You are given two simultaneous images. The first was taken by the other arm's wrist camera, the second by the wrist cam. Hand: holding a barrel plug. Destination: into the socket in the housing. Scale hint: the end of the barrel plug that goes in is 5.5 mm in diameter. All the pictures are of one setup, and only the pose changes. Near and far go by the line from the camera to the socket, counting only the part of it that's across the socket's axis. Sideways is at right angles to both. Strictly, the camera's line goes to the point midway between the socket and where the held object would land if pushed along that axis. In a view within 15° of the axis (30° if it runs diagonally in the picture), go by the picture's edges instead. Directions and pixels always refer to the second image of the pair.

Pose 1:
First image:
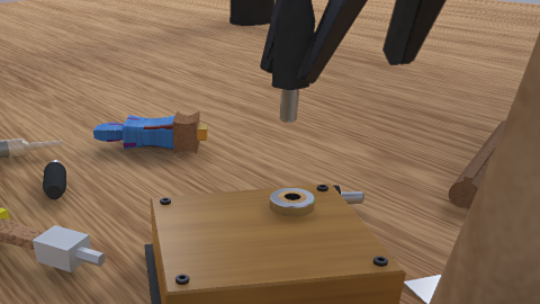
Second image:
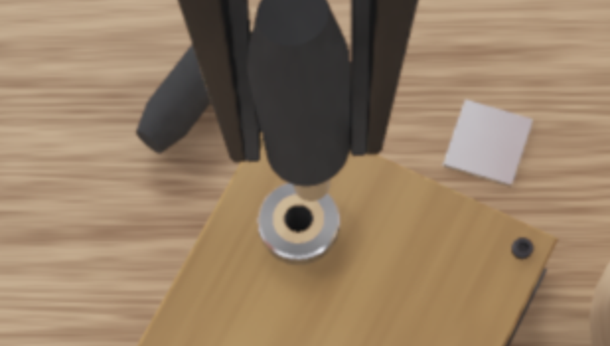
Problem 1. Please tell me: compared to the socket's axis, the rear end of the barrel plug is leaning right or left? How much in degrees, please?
2.5° left
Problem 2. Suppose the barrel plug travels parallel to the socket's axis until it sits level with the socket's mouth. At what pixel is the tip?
[313, 257]

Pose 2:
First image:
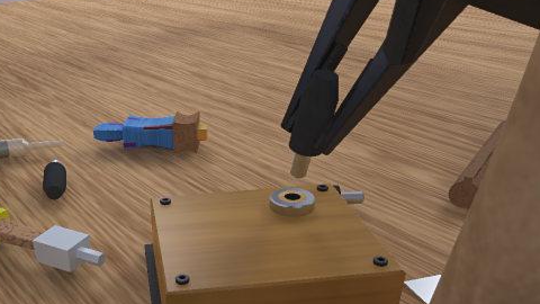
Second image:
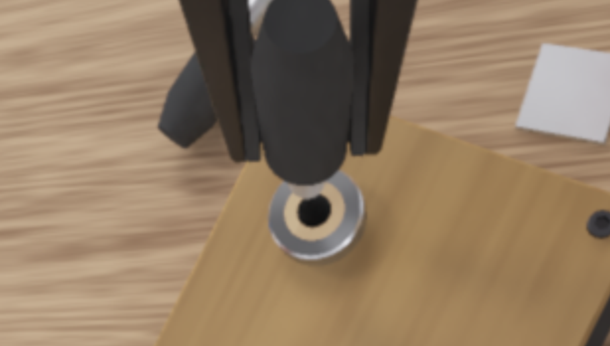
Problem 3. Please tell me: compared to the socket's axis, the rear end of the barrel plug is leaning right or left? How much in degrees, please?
11.2° right
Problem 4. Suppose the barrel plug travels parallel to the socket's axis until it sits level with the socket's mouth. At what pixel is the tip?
[318, 205]

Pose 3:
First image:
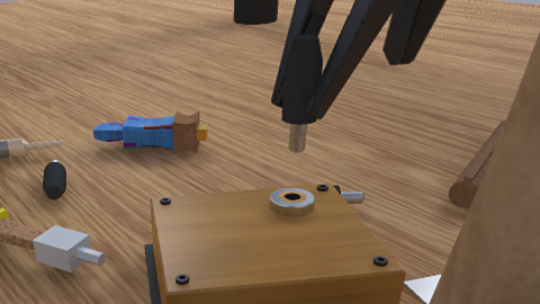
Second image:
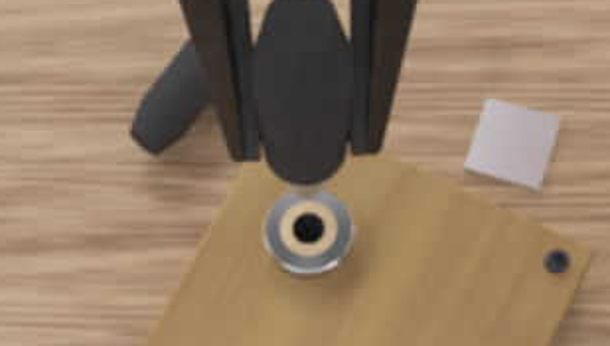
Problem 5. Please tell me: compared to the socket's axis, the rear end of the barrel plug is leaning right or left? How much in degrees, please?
0.0°
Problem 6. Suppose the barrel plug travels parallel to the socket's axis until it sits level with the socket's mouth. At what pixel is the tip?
[308, 228]

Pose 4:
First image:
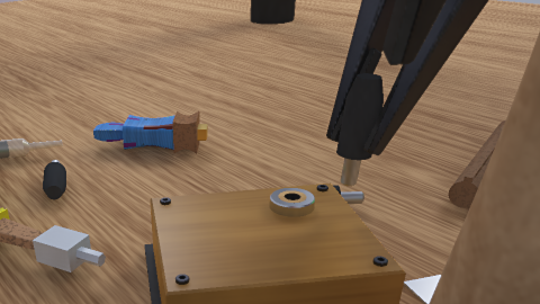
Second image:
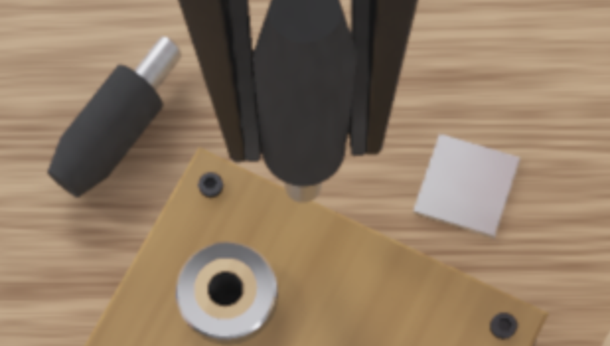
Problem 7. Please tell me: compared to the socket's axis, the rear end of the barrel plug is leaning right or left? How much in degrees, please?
2.1° right
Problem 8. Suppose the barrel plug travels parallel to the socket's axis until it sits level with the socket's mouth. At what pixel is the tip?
[304, 203]

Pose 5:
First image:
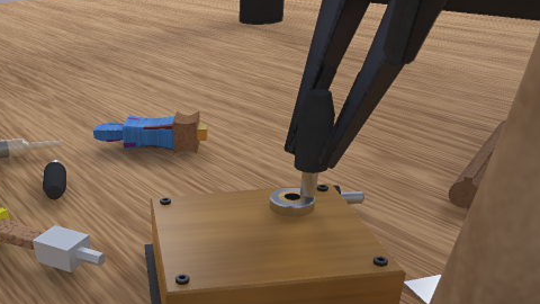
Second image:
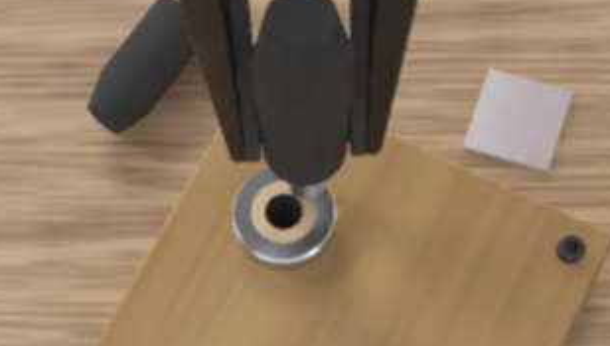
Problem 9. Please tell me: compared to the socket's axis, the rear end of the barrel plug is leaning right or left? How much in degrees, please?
0.3° right
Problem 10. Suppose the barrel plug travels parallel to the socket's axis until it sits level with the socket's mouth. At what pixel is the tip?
[306, 186]
